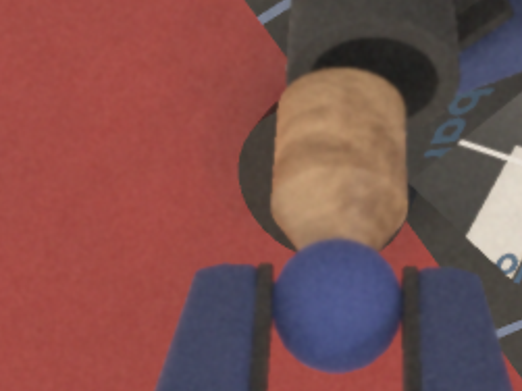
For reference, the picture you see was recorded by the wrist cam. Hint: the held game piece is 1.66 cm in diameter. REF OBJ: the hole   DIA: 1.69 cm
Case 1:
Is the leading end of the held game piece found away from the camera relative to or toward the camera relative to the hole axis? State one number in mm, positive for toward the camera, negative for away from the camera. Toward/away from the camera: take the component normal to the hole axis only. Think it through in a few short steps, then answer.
Leading end at x=341, y=108, hole at x=373, y=82
Gap along the axis ≈ 0.2 mm
Pushed straight in, it lands at x=341, y=107
Its miss has a component of 25.0 px away from the camera
Scale that way ≈ 5.1 px/mm
Offset = 25.0 / 5.1 = 4.9 mm
Answer: -4.9
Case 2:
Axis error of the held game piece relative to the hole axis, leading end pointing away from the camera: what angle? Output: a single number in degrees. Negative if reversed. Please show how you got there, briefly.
Leading end at x=341, y=108
30 mm back along its center line: x=337, y=309
If it were straight, that would be at x=337, y=309
The difference has a component of 0.1 px toward the camera
At about 4.68 px/mm, that's 0.1 / 4.68 = 0.0 mm
Its back end leans asin(0.0 / 30) = 0° that way
Answer: 0
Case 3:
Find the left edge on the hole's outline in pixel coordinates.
x=307, y=82
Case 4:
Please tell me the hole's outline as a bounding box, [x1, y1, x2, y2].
[307, 36, 438, 125]
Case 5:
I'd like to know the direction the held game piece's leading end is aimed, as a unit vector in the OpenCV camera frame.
[0.00, -0.71, 0.70]
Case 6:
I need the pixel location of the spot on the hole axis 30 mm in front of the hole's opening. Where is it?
x=375, y=284
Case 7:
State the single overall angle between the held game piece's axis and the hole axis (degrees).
0°
